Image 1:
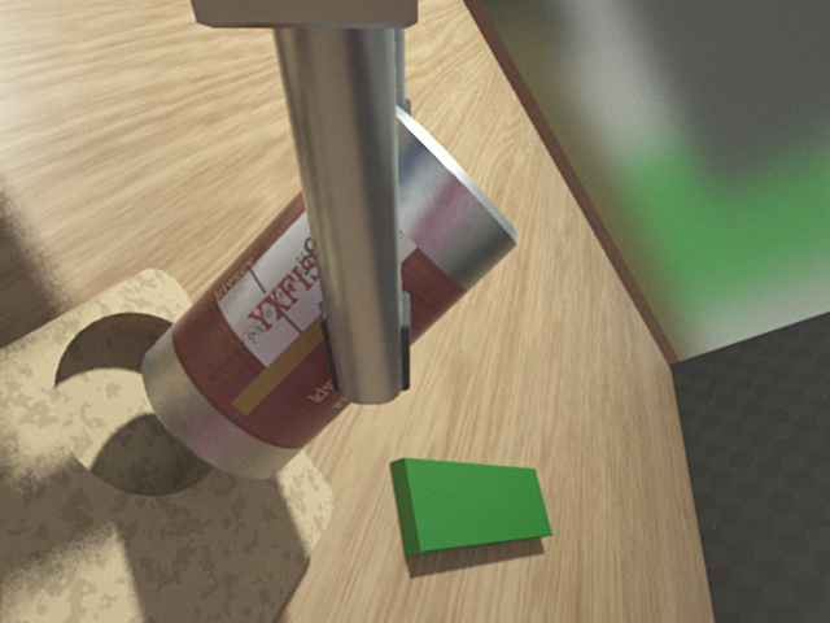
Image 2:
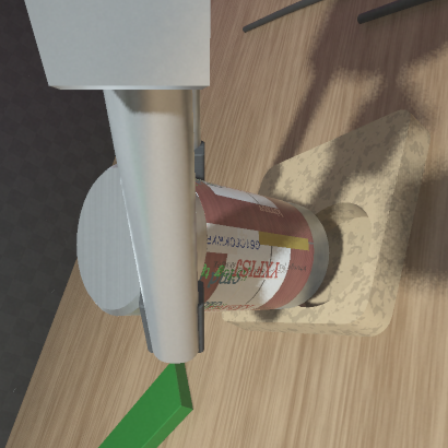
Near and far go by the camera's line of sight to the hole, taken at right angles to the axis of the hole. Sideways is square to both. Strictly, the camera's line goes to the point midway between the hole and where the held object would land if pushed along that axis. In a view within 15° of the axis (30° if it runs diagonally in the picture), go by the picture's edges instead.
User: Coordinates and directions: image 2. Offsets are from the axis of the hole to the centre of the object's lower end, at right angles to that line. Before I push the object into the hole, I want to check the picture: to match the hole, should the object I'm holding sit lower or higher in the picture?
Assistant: higher
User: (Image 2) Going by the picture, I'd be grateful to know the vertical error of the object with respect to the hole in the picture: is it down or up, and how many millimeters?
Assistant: Down, 10 mm
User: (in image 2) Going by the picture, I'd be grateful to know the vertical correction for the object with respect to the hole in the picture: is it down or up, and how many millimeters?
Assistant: Up, 10 mm
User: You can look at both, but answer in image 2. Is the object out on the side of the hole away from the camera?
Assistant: Yes
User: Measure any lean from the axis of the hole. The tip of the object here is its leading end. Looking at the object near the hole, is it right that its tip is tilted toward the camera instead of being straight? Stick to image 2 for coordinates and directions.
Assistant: No
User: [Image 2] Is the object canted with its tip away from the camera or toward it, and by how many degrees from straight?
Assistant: Tip away from the camera, 22°
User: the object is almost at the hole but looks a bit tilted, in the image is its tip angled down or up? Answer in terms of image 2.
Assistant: its tip is angled up.
